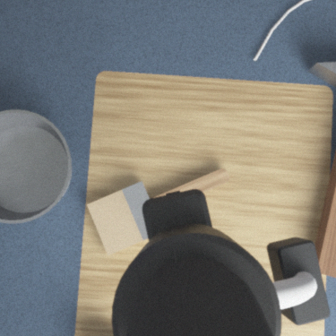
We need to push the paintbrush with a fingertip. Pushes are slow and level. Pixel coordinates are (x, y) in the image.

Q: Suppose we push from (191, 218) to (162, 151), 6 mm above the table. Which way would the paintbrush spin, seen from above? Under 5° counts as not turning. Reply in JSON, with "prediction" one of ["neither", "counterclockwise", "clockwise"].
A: {"prediction": "counterclockwise"}
